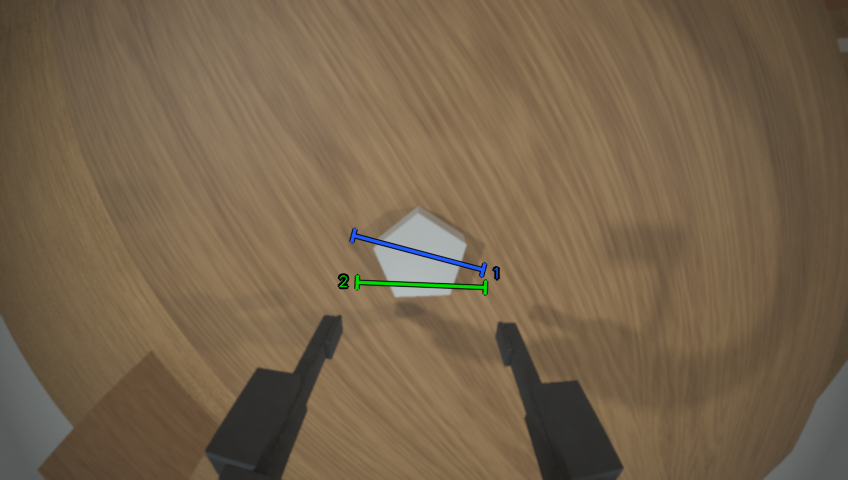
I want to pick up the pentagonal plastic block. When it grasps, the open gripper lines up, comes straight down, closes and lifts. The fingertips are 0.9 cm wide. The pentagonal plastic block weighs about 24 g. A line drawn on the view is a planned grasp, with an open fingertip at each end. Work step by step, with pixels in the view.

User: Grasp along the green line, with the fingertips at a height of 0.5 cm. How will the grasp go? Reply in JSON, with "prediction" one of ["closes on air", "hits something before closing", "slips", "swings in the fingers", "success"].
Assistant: Open fingertips: [357, 282] and [485, 287]
Way in: clear.
The fingers overlap it by 1.3 cm from their tips.
Width at the pads: 3.1 cm
Once gripped, the pads press on it about 20° from head-on.
Weight: about 24 g
Center of mass: [420, 254], 1.9 cm horizontally from the middle of where it's gripped
The pads can hold that.
Answer: {"prediction": "success"}
